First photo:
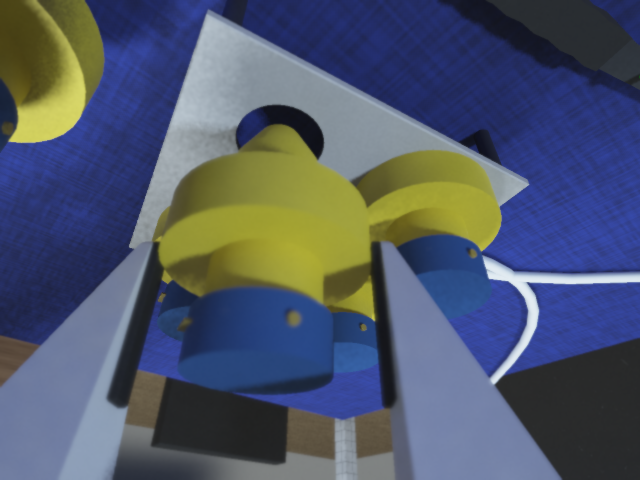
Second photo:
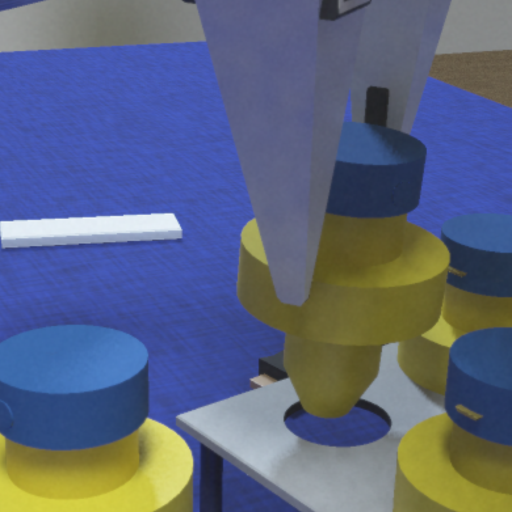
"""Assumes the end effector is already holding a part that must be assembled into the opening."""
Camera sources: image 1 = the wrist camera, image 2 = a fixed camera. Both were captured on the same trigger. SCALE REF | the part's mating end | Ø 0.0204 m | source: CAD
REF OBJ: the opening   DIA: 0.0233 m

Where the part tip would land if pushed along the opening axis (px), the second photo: (325, 416)
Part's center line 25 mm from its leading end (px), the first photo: (272, 219)
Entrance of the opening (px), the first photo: (280, 142)
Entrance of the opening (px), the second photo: (337, 419)
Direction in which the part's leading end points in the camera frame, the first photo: [0.01, -0.83, 0.56]
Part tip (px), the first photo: (279, 140)
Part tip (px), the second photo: (326, 405)
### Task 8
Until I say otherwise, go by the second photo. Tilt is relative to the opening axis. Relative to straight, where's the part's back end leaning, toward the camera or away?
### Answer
It's leaning toward the camera.
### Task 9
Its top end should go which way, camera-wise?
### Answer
Away from the camera.
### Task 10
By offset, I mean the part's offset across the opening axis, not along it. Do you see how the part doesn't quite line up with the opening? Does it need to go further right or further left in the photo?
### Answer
It needs to go further right.
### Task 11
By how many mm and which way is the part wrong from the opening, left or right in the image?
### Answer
2.6 mm left
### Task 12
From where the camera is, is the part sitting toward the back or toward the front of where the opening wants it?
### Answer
back
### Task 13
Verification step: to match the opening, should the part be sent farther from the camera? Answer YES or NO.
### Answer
NO
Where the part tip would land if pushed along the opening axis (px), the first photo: (280, 134)
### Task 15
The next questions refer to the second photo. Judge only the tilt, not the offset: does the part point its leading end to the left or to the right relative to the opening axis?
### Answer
Left
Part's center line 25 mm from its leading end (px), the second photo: (338, 301)
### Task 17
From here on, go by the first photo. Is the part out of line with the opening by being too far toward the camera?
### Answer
Yes
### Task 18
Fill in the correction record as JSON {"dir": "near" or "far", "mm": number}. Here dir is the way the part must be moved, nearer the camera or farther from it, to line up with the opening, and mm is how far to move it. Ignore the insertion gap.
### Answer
{"dir": "far", "mm": 2.9}
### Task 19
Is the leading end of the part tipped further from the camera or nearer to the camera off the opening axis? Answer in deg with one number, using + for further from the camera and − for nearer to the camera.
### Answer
-4
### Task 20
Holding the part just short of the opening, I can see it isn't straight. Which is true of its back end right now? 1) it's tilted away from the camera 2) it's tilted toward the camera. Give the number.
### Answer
1
